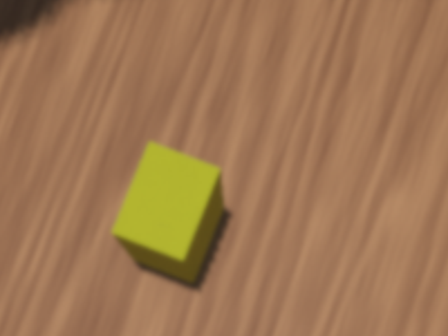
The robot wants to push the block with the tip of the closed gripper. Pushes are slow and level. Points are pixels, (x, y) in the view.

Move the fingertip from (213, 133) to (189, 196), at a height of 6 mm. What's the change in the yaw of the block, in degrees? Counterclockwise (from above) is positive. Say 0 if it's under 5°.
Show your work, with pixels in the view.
In the view, it goes mostly down.
The center of mass is at (173, 218). Projected to the push's height, it's at (177, 228).
The push's line passes through the center of mass.
Pushing down, through the center of mass, slides it with almost no turn.
Answer: 0
